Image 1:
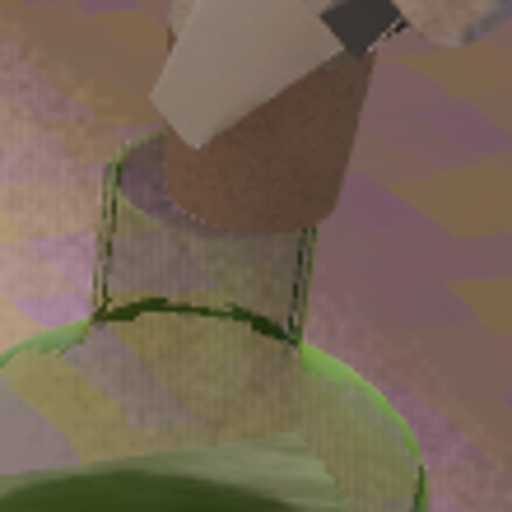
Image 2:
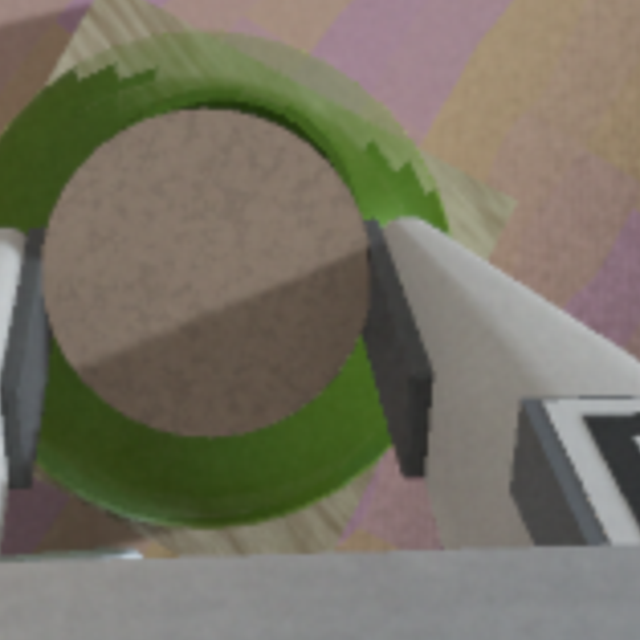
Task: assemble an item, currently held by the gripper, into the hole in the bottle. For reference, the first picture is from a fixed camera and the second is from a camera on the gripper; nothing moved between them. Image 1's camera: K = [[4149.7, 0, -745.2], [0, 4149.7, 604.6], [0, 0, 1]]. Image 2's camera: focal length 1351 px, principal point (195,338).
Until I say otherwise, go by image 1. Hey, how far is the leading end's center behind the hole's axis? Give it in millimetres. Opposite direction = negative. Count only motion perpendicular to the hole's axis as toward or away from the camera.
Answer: -7.5
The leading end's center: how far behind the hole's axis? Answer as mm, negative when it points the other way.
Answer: -7.5
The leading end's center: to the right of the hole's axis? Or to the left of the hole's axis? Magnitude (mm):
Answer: 4.8 mm right
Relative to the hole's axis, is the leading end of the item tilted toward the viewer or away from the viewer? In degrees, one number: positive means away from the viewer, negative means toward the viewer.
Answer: -2
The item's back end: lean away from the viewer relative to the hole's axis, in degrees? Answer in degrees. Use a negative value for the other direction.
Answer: 2
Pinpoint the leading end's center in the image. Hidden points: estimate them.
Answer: (251,190)
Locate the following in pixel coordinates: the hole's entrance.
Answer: (213,180)
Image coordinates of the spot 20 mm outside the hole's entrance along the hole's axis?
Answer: (230,45)
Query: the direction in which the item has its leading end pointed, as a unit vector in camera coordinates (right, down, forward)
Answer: [0.02, 0.82, 0.58]
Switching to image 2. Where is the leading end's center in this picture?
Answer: (190,305)
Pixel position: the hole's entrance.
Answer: (222,224)
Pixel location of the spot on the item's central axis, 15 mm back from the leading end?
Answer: (200,285)
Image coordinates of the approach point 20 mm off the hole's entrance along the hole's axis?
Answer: (234,188)
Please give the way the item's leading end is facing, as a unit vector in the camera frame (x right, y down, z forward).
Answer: [-0.06, 0.09, 0.99]
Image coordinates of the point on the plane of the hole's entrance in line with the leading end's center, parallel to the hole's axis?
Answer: (189,309)
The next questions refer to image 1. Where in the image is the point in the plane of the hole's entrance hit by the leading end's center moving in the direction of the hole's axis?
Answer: (248,214)
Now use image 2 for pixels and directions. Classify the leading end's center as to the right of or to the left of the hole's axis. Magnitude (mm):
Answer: 3.3 mm left
